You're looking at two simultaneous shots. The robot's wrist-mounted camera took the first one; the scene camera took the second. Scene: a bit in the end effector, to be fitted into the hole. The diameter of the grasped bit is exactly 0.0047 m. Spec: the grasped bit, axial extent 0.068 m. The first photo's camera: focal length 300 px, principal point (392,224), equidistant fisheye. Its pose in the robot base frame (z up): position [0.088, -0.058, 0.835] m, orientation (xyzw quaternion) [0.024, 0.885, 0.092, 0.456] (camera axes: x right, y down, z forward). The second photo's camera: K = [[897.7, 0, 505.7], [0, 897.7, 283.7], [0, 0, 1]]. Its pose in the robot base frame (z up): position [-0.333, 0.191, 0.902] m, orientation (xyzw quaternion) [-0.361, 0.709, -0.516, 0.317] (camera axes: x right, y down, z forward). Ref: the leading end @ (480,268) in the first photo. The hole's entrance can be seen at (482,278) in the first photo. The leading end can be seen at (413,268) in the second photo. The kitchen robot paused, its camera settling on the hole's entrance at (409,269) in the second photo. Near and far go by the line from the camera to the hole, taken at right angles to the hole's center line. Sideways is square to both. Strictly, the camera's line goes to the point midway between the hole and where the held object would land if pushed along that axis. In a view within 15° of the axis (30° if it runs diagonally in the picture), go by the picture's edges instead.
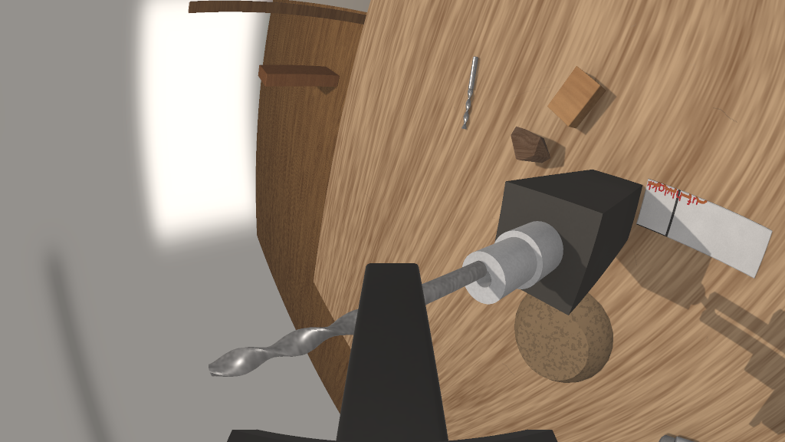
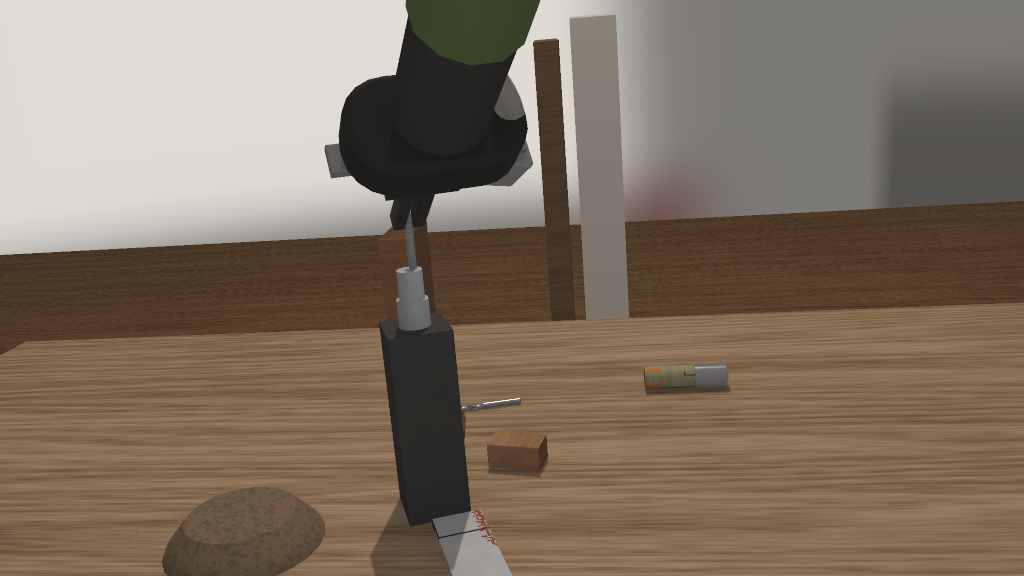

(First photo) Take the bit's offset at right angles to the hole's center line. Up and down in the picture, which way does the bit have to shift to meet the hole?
Down

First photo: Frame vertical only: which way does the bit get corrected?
Toward the bottom

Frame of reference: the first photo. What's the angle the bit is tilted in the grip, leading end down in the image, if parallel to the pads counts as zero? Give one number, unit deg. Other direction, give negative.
0
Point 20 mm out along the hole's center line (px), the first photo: (429,304)
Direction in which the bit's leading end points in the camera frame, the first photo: [0.80, -0.18, 0.57]
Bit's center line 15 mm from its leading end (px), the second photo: (410,243)
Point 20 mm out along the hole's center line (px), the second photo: (405,236)
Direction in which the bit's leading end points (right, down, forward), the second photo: [0.08, 0.96, 0.27]
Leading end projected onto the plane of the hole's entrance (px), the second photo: (413,268)
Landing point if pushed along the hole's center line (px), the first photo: (481,268)
